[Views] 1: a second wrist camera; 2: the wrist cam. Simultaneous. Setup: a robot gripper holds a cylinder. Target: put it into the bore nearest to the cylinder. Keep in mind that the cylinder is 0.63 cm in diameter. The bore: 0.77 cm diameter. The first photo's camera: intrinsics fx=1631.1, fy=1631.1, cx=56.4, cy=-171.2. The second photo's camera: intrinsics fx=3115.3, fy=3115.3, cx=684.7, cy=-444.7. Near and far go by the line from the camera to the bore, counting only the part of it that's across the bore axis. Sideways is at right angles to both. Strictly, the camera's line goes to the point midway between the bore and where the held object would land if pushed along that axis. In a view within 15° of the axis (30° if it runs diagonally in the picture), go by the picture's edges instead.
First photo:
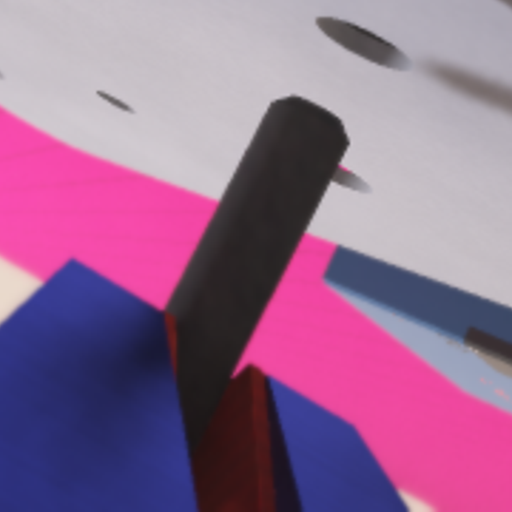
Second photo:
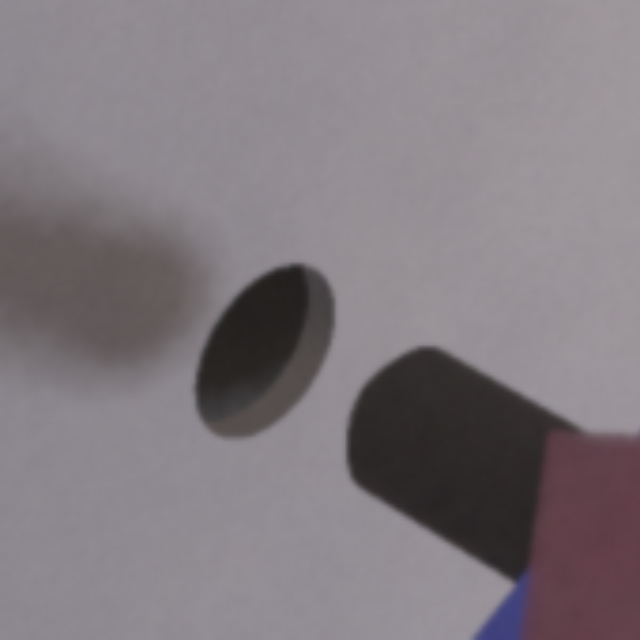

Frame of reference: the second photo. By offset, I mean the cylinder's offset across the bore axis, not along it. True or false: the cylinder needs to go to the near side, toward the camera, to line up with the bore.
True

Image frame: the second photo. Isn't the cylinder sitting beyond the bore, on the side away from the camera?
Yes

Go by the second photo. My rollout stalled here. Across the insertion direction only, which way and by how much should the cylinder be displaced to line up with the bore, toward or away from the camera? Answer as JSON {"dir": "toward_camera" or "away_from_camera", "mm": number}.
{"dir": "toward_camera", "mm": 1.1}
